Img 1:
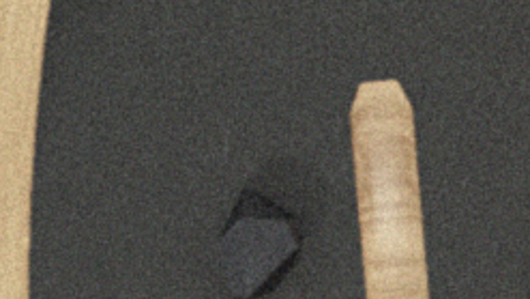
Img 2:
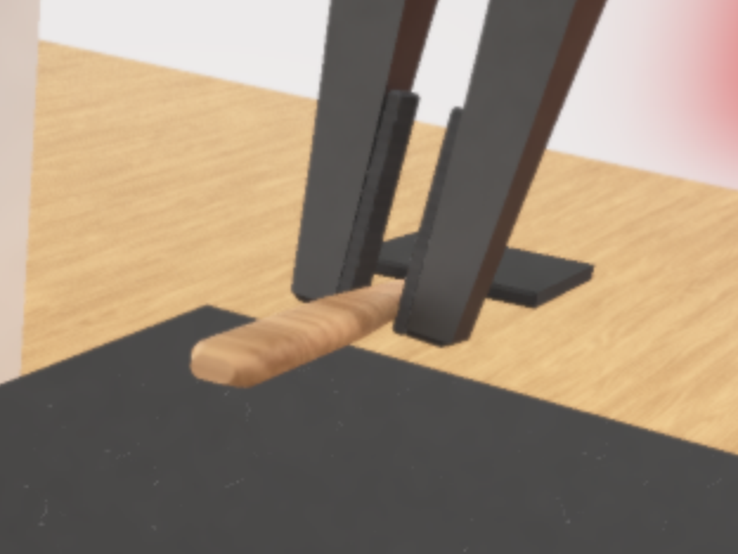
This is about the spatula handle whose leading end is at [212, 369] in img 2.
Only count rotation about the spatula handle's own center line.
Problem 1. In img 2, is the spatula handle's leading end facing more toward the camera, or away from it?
toward
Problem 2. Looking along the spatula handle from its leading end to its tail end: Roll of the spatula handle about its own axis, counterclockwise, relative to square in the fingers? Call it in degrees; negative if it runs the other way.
4
